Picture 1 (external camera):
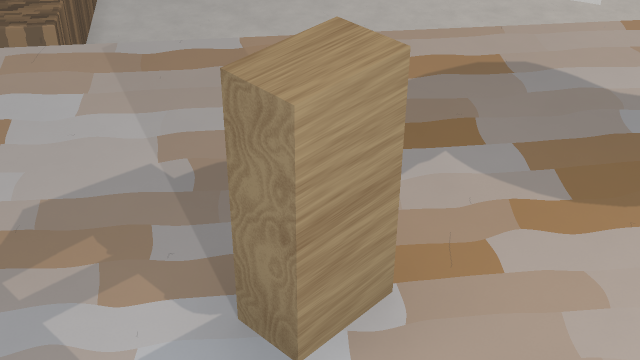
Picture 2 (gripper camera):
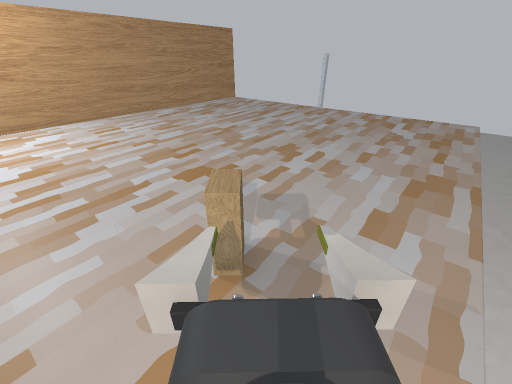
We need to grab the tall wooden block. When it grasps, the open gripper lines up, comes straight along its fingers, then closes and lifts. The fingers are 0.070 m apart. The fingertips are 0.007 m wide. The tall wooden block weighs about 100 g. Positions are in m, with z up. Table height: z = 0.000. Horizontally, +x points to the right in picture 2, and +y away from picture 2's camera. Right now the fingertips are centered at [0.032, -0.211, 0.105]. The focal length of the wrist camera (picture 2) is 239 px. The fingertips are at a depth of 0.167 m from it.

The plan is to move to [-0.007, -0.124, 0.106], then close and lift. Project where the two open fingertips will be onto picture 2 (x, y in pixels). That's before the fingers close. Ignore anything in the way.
[190, 175] and [259, 175]

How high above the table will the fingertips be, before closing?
0.106 m

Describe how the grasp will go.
It's held firmly, and lifts cleanly.
